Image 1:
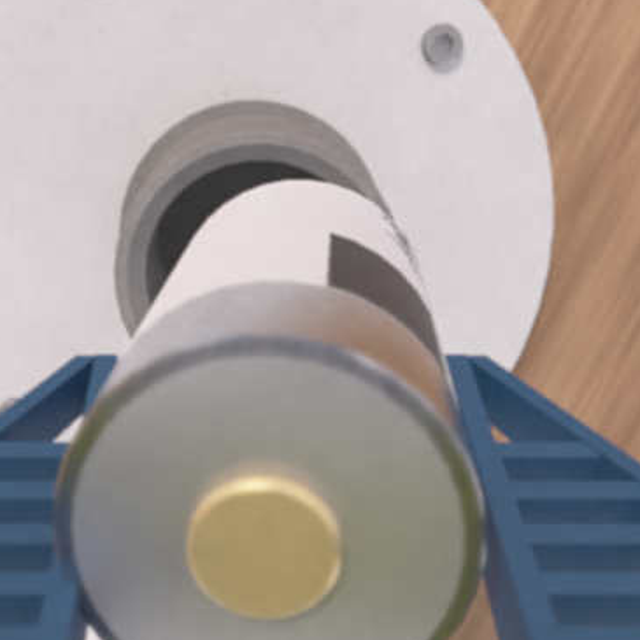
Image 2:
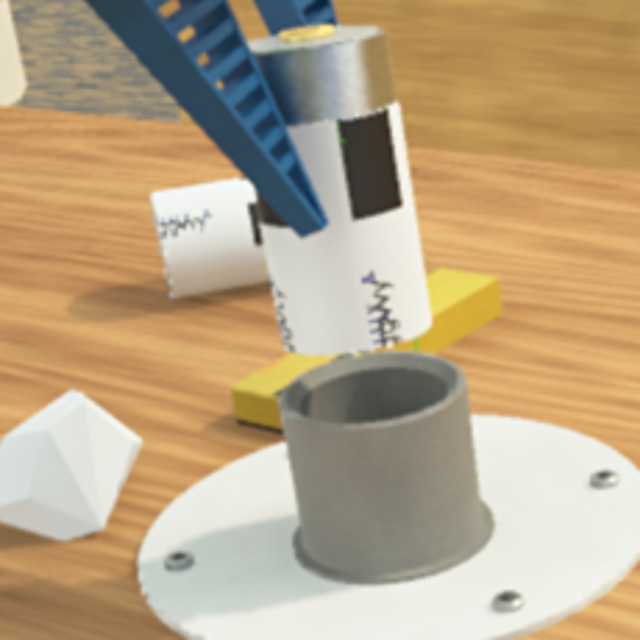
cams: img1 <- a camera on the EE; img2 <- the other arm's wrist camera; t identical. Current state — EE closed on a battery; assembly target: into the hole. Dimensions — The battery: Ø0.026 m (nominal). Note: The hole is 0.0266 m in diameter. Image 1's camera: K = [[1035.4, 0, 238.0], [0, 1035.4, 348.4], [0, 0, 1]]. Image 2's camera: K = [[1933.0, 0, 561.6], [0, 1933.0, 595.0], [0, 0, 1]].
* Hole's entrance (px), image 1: [259, 278]
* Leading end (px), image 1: [299, 303]
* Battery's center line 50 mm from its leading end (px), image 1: [264, 543]
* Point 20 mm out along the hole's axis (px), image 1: [267, 321]
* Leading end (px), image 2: [357, 334]
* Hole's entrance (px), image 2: [372, 387]
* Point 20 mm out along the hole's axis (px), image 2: [357, 280]
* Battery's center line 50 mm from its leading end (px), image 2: [307, 37]
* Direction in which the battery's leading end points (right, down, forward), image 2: [0.12, 0.92, 0.38]
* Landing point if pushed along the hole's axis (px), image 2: [366, 396]
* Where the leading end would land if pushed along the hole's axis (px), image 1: [292, 279]

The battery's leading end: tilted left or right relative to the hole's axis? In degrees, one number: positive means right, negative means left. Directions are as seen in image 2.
1

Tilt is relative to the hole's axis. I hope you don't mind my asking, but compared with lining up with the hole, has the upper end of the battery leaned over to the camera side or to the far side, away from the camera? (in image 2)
Far side

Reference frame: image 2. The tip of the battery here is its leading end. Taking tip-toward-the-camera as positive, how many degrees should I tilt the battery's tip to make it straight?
-7 degrees

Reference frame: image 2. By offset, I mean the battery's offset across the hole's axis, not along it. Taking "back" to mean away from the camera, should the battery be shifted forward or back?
back

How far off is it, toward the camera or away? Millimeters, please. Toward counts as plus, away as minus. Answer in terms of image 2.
+3.6 mm

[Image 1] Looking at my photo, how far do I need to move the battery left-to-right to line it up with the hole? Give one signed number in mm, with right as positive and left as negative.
-3.8 mm

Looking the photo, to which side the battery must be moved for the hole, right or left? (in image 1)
Left
